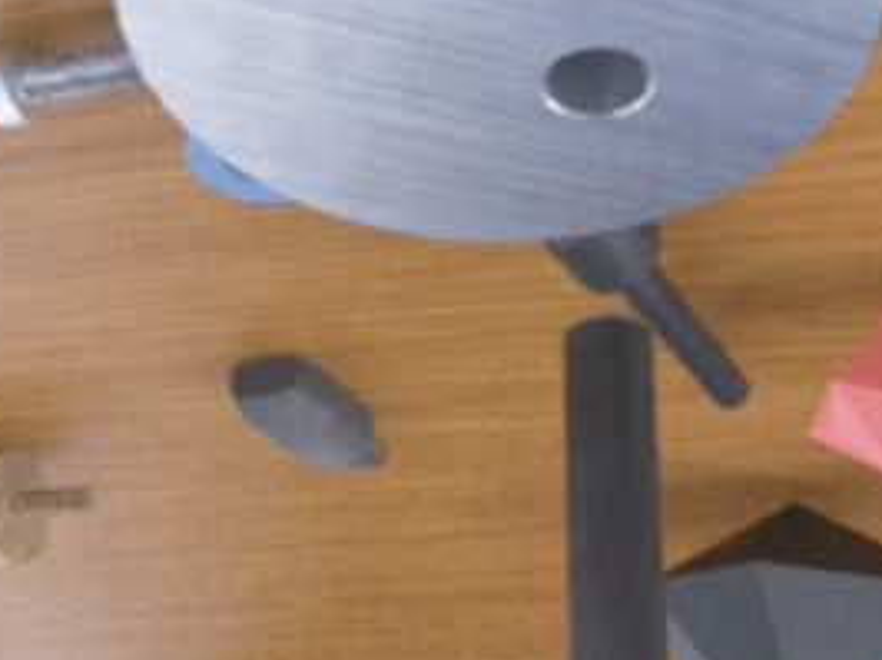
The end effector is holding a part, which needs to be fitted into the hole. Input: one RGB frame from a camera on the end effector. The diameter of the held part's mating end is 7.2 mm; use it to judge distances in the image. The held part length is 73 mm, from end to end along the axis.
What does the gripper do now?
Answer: It's lined up and straight, so guide it straight in.
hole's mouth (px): [597, 85]
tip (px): [607, 326]
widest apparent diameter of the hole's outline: 107 px
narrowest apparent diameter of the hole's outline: 68 px
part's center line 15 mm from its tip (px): [613, 503]
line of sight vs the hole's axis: 53°
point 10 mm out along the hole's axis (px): [600, 185]
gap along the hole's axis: 22.7 mm
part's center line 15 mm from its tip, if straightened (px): [612, 503]
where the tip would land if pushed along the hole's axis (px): [600, 87]
